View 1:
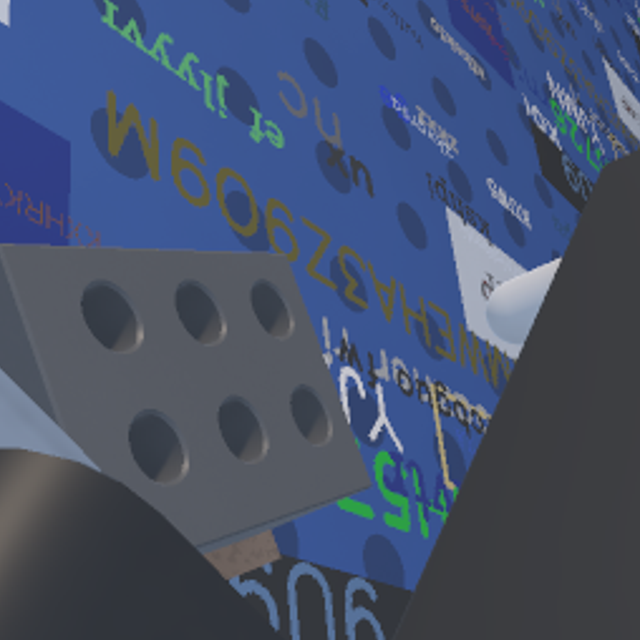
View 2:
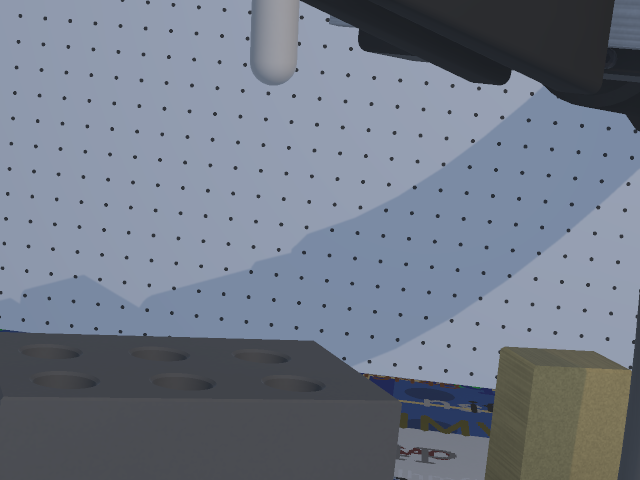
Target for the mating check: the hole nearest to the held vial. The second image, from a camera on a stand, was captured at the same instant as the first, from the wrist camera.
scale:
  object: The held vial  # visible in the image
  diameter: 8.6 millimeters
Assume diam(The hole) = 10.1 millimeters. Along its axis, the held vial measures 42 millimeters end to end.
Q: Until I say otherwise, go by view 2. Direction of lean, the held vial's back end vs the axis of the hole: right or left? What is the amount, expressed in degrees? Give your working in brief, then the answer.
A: Tip at x=272, y=85
10 mm back along its center line: x=274, y=29
If it were straight, that would be at x=277, y=29
The difference has a component of 3.3 px left
At about 5.54 px/mm, that's 3.3 / 5.54 = 0.6 mm
Its back end leans asin(0.6 / 10) = 3° that way, so its tip points right
Answer: Left, 3°
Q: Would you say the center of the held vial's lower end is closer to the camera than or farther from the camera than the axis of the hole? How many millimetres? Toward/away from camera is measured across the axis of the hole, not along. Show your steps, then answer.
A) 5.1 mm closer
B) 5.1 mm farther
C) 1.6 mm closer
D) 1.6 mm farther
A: View 2: tip at x=272, y=85, hole at x=261, y=356
View 1: tip at x=490, y=324, hole at x=159, y=447
Let g be the gap along the axis, d the offset away from view 2's camera, and s the offset to the right in view 2
s ≈ -2.8 mm
In view 2 it looks 49.0 mm out along the axis: 0.98 g + 0.22 d = 49.0
In view 1 it looks 2.6 mm across the axis (down is positive): 0.9 d - 0.43 s = 2.6
Solving: g = 49.7 mm, d = 1.6 mm
Answer: D
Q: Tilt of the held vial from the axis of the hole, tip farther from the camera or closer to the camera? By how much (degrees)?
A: Farther, 1°
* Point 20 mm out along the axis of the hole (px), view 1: x=282, y=393
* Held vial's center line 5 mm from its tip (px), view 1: x=524, y=309
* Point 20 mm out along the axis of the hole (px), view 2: x=271, y=249
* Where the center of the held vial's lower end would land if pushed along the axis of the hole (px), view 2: x=246, y=352
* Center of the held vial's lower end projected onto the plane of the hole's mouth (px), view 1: x=176, y=460
